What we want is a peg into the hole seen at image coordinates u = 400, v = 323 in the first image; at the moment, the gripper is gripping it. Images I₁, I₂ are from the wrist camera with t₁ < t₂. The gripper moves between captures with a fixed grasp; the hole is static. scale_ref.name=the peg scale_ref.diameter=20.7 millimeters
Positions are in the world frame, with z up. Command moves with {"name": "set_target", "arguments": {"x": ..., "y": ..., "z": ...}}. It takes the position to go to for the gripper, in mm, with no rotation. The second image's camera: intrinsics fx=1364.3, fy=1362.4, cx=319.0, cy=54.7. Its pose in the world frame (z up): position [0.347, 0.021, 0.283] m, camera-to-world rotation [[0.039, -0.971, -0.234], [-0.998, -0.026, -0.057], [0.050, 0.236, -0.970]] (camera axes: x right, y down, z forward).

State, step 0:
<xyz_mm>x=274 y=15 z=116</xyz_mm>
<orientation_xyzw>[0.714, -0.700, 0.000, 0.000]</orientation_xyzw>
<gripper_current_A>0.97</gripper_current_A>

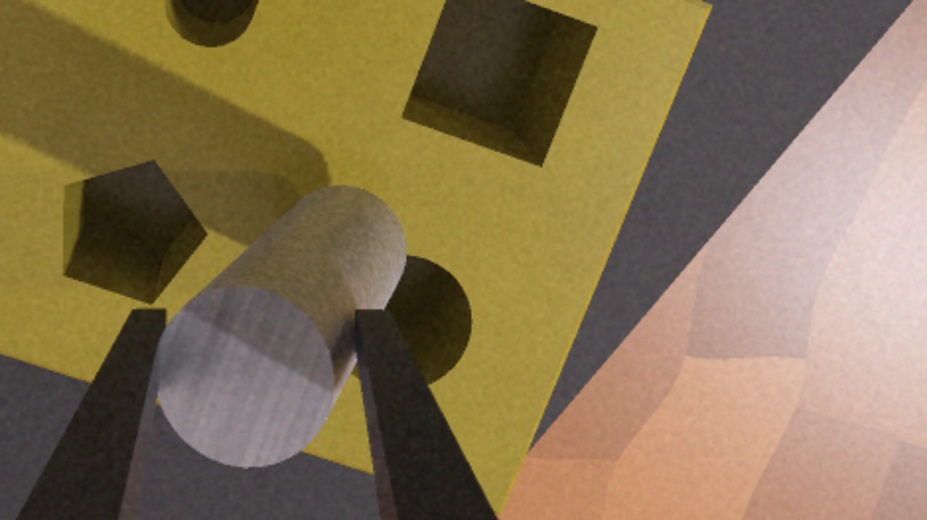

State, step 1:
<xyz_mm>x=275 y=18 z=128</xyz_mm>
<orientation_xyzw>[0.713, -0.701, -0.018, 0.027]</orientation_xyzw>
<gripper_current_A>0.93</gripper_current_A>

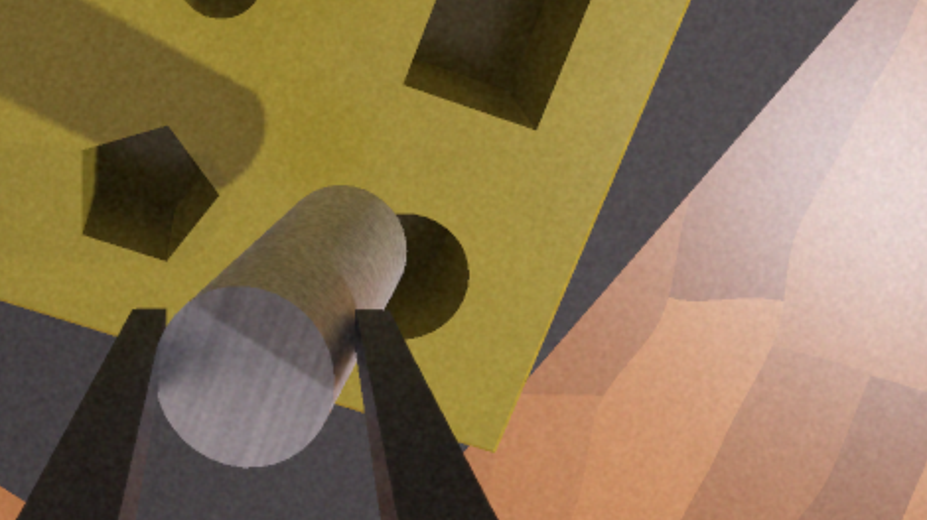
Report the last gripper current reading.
0.93 A
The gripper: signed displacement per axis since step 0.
x=1 y=3 z=12
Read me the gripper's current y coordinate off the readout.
18
